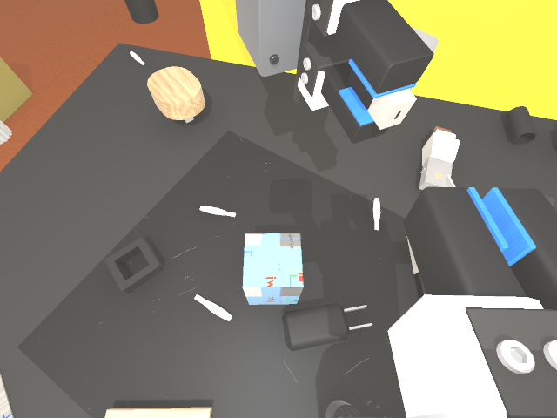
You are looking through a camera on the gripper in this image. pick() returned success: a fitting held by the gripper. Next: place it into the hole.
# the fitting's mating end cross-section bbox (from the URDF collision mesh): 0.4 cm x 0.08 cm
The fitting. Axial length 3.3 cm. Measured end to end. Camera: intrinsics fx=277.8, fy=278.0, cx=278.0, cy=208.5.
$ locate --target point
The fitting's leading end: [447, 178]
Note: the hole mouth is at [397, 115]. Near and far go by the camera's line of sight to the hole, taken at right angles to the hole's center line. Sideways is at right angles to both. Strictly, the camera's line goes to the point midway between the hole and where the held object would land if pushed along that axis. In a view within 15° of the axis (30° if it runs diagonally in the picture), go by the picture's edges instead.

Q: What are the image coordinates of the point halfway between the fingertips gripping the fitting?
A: [465, 207]
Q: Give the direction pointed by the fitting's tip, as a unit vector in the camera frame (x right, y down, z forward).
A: [0.02, -0.77, 0.63]
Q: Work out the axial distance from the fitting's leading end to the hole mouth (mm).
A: 29.7
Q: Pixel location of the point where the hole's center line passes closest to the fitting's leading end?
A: [444, 180]
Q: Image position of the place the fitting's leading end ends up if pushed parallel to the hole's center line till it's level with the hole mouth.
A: [399, 112]
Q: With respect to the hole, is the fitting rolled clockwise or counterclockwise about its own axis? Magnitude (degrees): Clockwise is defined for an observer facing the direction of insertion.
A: Hard to tell from this view: somewhere between 2° counterclockwise and 35° counterclockwise. A closer look or another angle would help.
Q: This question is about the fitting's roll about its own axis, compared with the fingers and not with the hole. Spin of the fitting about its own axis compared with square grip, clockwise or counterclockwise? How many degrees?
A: Hard to tell from this view: probably between 12° counterclockwise and 46° counterclockwise. A closer look or another angle would help.
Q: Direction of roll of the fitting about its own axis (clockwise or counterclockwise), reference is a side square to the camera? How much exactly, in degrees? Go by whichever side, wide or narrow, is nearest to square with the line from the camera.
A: Can't tell exactly from this view: probably between 36° clockwise and 2° clockwise. I'd look again from closer, or from another side.
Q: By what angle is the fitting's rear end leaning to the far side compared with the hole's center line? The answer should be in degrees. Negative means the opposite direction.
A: -28
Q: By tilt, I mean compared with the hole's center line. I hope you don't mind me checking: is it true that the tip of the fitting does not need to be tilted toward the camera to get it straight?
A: No
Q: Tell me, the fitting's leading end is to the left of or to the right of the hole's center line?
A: Right
